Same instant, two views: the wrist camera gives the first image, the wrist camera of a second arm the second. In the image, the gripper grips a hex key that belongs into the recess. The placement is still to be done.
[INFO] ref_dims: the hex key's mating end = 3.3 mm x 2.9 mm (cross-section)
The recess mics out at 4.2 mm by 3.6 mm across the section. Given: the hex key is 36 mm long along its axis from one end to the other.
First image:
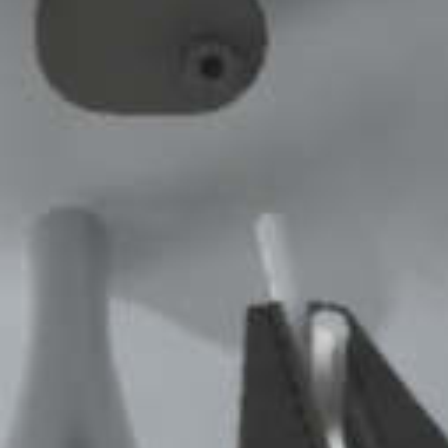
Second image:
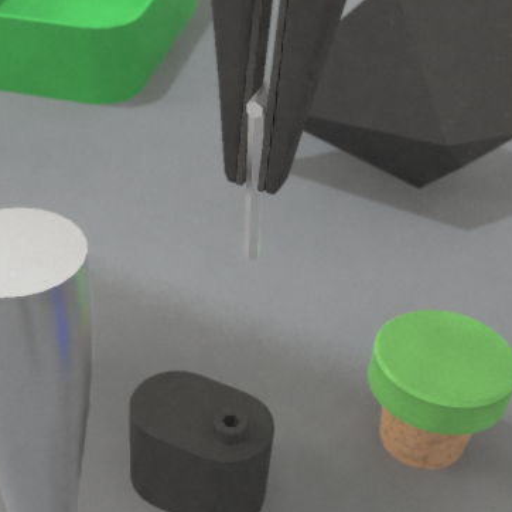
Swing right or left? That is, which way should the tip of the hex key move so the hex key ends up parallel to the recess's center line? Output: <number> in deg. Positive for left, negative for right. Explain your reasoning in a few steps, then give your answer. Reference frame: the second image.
Tip at [251, 256]
30 mm back along its center line: [257, 128]
If it were straight, that would be at [265, 119]
The difference has a component of 7.0 px left
At about 5.71 px/mm, that's 7.0 / 5.71 = 1.2 mm
Its back end leans asin(1.2 / 30) = 2° that way, so its tip points right
Final answer: 2

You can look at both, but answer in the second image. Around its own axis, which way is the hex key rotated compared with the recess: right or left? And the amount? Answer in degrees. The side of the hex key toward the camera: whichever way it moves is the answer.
Hard to tell from this view: probably between 27° left and 6° right. I'd look again from closer, or from another side.

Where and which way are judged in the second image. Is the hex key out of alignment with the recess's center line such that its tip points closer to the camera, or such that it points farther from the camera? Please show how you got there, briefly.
If it were straight, the hex key would be seen about 54° from end-on
It's seen about 48° from end-on
Its back end leans 54 - 48 = 6° closer to the camera, so its tip points farther from the camera
Final answer: farther

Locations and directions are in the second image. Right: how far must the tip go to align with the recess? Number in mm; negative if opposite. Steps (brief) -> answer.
Tip at [251, 256], recess at [231, 420]
Gap along the axis ≈ 48.8 mm
Pushed straight in, it lands at [235, 423]
Its miss has a component of 4.5 px right
Scale that way ≈ 4.25 px/mm
Offset = 4.5 / 4.25 = 1.1 mm
Final answer: -1.1

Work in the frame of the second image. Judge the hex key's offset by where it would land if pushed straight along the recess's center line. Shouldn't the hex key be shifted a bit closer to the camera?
No

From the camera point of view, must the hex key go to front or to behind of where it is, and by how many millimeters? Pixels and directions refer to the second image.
To behind, 1.0 mm
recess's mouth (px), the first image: [212, 68]
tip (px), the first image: [269, 222]
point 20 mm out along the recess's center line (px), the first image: [228, 120]
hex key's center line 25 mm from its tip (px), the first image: [306, 367]
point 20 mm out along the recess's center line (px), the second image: [237, 358]
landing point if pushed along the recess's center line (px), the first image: [220, 71]

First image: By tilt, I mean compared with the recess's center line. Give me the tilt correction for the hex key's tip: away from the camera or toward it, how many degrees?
Away from the camera, 6°

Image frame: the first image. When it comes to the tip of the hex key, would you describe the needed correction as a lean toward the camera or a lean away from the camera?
Away
